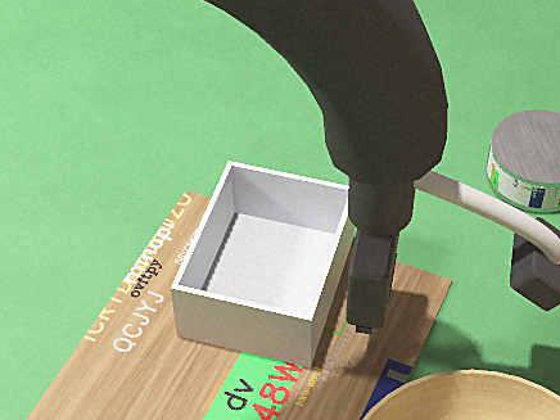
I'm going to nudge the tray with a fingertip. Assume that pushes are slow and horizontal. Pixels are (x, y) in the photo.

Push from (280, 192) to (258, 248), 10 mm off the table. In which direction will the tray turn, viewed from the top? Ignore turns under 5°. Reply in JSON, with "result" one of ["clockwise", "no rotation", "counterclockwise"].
{"result": "counterclockwise"}

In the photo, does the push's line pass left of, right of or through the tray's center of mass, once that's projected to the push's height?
Left of it

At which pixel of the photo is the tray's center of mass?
(268, 266)

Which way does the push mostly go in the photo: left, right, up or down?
down
